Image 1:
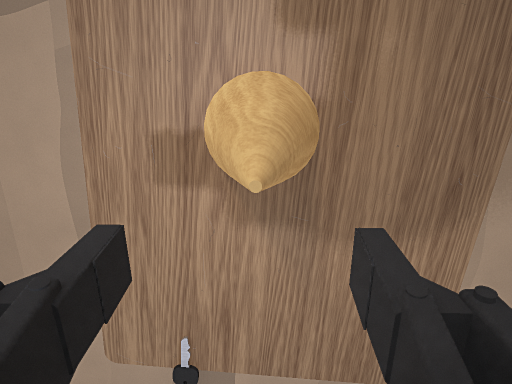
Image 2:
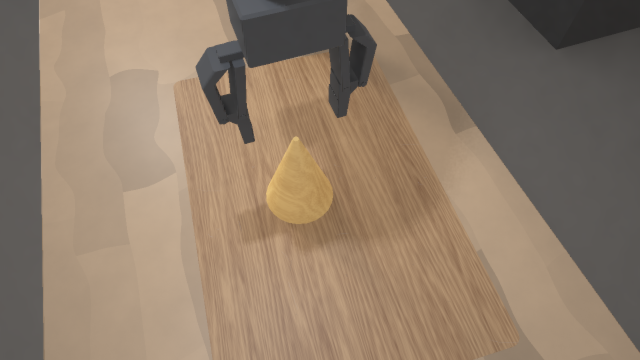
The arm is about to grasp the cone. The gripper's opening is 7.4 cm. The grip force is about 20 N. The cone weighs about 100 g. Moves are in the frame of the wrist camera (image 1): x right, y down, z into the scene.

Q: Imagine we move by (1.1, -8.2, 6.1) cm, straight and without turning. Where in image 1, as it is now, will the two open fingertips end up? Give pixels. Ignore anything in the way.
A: (192, 68) and (342, 67)

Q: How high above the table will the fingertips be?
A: 5.2 cm

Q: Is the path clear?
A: Yes
